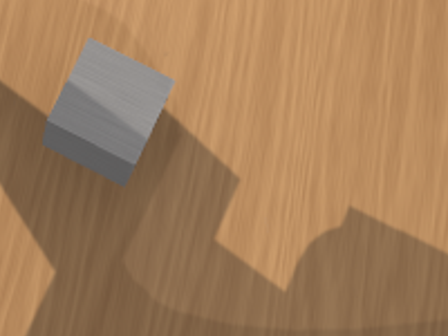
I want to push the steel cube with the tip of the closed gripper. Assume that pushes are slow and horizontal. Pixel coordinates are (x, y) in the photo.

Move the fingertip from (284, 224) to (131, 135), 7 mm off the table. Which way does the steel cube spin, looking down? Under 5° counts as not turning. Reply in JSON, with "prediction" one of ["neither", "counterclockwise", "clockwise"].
{"prediction": "neither"}
